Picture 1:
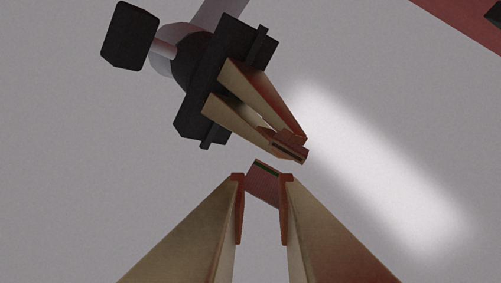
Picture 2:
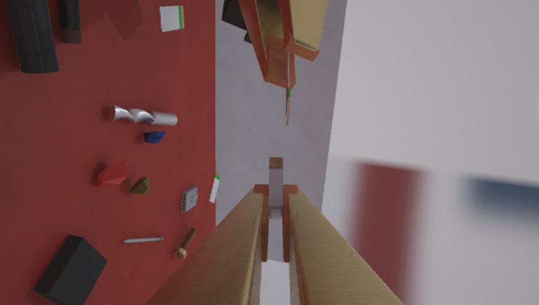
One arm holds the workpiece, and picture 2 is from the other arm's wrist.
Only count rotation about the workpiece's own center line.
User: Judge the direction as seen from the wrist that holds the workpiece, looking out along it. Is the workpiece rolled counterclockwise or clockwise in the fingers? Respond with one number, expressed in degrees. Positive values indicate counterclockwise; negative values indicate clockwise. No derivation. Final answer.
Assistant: -27
